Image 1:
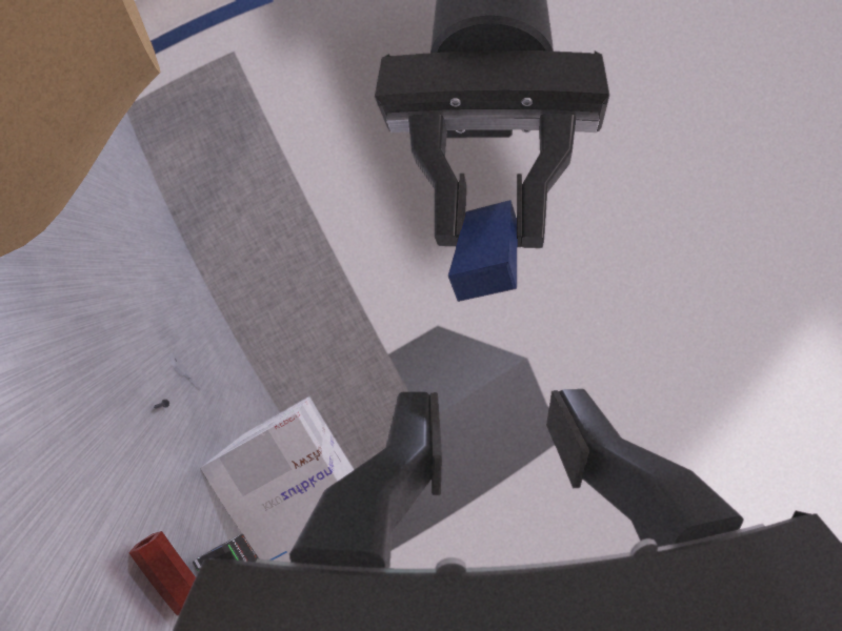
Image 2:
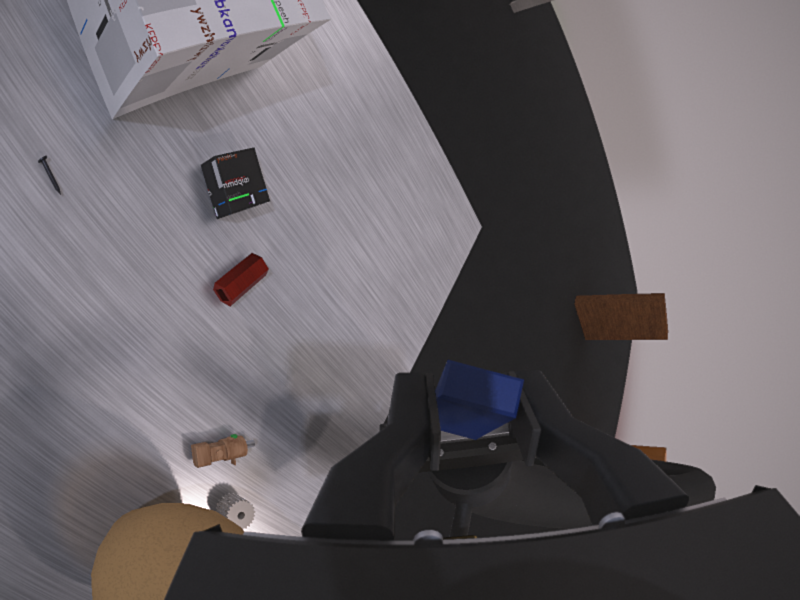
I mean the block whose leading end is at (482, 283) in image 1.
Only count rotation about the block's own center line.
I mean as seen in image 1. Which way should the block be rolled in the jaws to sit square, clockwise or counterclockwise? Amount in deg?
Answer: 16° clockwise

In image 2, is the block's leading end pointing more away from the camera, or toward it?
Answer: Away

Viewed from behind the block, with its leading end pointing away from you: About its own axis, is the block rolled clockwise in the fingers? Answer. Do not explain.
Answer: Yes
